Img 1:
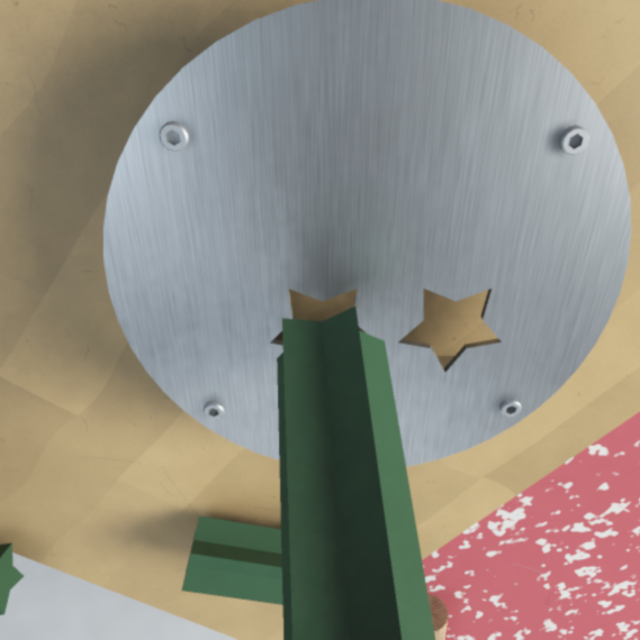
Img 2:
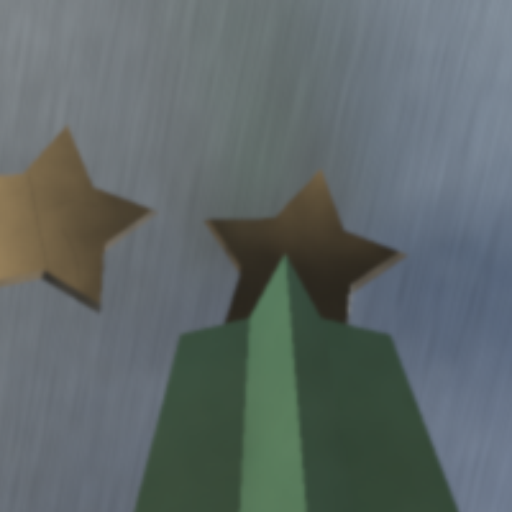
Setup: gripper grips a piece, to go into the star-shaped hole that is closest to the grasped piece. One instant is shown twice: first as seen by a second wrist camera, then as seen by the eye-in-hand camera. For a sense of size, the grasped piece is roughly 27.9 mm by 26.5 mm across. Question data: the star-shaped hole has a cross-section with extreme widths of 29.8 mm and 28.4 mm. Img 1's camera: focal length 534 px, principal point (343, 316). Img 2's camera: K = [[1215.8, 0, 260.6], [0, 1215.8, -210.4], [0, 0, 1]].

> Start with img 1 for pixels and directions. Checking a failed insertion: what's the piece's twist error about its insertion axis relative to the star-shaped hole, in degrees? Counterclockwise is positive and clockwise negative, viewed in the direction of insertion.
11°
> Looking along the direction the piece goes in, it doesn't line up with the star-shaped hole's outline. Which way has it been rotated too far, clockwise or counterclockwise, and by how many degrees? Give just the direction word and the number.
counterclockwise 11
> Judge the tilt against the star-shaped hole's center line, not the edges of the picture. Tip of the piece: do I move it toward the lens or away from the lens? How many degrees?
Away from the lens, 21°
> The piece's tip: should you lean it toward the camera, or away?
away
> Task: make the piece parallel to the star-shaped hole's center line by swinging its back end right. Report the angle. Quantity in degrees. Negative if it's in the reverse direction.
-4
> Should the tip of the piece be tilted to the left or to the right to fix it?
The tip should be tilted to the right.
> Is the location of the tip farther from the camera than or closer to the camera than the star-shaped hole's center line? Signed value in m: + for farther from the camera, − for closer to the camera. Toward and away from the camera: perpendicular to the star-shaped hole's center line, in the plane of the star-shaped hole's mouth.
-0.0060
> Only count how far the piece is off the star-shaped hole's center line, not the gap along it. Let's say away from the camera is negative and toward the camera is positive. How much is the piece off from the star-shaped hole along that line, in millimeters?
+6.0 mm
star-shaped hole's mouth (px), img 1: (322, 328)
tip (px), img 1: (327, 340)
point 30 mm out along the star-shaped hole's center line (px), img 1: (322, 399)
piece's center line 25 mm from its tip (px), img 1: (336, 433)
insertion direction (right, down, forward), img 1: [-0.03, -0.53, 0.85]
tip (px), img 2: (285, 370)
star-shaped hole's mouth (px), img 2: (299, 267)
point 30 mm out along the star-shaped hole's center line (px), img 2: (307, 415)
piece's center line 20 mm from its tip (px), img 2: (288, 421)
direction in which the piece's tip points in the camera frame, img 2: [0.00, 0.18, 0.98]
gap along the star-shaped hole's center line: 0.0145 m
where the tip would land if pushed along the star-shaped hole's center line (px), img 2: (283, 303)
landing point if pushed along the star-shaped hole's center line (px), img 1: (327, 309)
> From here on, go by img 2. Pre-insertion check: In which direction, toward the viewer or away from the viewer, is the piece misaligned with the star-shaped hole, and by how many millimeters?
Away from the viewer, 5.6 mm
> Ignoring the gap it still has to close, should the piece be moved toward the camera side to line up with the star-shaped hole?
Yes
